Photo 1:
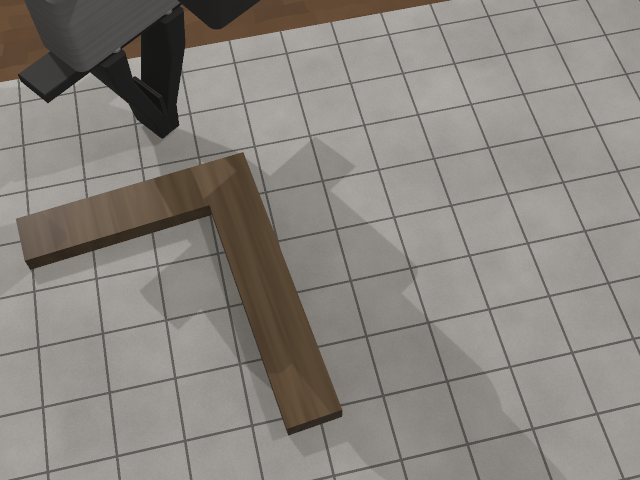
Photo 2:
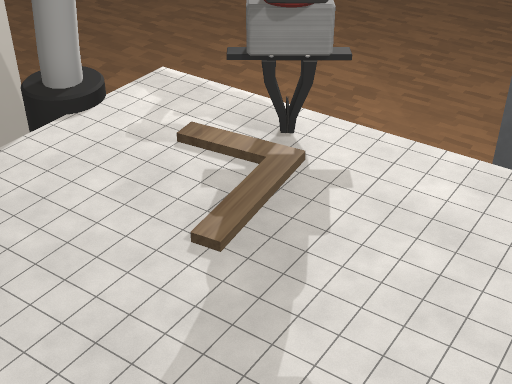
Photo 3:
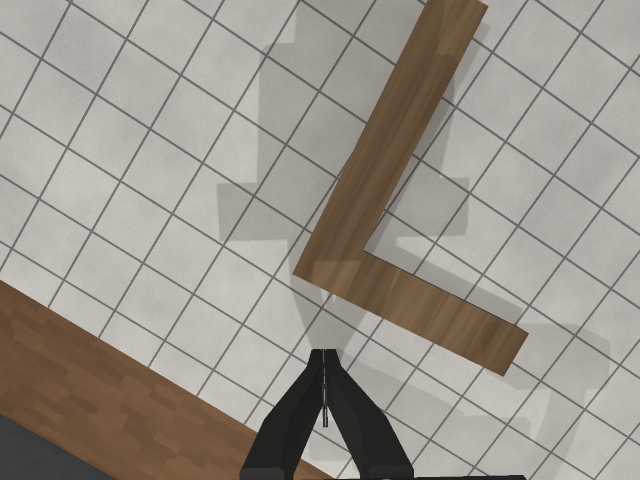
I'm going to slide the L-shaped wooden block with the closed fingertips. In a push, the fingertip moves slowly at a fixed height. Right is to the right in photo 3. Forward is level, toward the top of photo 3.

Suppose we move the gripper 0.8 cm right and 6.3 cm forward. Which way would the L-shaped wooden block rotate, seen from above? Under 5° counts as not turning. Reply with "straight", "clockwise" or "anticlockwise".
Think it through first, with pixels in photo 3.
The push goes from (324, 368) to (339, 257).
In photo 3, it goes mostly up.
The center of mass is at (402, 213).
The push's line passes left of the center of mass.
Pushing up, left of the center of mass, turns it clockwise.
Answer: clockwise

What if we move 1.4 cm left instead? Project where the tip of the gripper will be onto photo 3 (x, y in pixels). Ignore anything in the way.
(298, 368)

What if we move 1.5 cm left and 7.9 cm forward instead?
(295, 227)
